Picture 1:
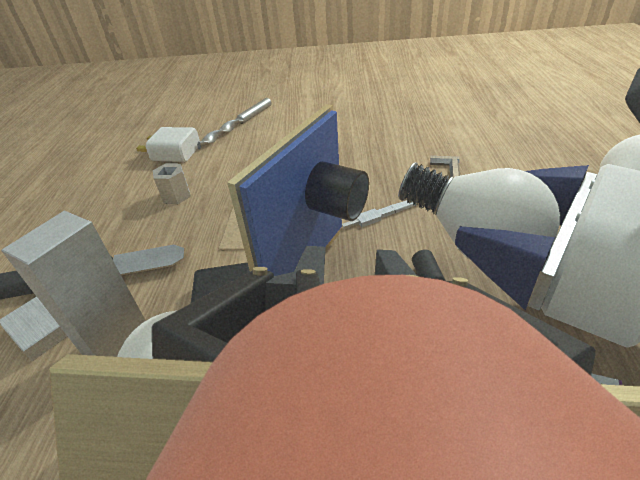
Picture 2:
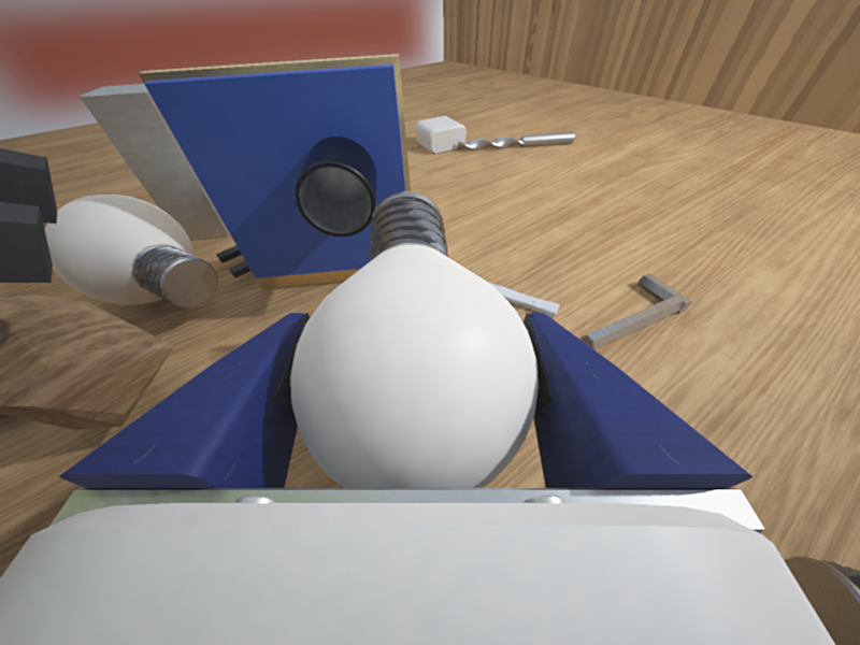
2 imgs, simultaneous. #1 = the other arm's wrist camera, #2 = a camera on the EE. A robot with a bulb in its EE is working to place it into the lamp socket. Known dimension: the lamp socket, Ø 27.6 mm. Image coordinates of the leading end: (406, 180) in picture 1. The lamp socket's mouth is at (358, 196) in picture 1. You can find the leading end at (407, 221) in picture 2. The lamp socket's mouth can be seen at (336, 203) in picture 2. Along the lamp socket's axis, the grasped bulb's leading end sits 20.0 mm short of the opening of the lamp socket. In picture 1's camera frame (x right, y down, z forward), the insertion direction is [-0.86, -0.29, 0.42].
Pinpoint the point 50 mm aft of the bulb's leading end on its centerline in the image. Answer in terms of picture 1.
(484, 212)
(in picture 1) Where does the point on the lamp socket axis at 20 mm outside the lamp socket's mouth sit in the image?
(389, 204)
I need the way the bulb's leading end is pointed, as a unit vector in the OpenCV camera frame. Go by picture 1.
[-0.85, -0.42, 0.32]
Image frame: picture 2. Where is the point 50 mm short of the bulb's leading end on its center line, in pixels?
(414, 342)
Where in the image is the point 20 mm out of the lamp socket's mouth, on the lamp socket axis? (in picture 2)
(330, 229)
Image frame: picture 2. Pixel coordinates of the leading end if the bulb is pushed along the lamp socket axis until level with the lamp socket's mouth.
(404, 196)
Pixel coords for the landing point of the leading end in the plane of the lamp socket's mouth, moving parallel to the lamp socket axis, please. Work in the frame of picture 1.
(377, 173)
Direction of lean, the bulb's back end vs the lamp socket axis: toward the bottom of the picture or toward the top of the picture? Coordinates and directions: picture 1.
Down
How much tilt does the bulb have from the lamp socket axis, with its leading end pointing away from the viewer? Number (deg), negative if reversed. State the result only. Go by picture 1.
-4
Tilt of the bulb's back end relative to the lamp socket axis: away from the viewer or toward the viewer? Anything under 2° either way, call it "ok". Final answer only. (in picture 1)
Away
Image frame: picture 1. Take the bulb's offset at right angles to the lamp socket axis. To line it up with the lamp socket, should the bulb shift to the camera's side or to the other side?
the camera's side
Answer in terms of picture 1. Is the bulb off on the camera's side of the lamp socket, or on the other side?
the other side
